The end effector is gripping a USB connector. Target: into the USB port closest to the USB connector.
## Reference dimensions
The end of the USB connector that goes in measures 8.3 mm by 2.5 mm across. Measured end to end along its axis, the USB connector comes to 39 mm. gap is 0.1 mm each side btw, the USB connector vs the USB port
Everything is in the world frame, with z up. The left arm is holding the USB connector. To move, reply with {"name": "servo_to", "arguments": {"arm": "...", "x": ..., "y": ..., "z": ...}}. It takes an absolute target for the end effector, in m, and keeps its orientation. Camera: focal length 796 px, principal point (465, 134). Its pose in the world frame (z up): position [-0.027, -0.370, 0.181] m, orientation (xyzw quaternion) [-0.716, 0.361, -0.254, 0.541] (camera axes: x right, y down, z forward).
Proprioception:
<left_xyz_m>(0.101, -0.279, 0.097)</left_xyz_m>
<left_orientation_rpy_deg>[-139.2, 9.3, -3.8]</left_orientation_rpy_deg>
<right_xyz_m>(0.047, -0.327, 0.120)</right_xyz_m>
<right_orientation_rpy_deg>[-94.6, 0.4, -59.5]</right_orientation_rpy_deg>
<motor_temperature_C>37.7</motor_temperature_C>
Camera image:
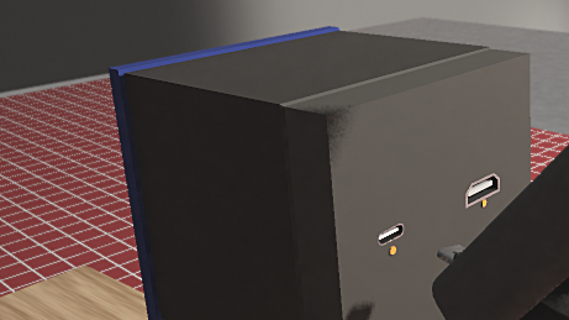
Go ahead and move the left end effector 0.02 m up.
{"name": "servo_to", "arguments": {"arm": "left", "x": 0.101, "y": -0.279, "z": 0.117}}
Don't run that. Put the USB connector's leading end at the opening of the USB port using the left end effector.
{"name": "servo_to", "arguments": {"arm": "left", "x": 0.099, "y": -0.263, "z": 0.098}}
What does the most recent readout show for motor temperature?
37.7 C
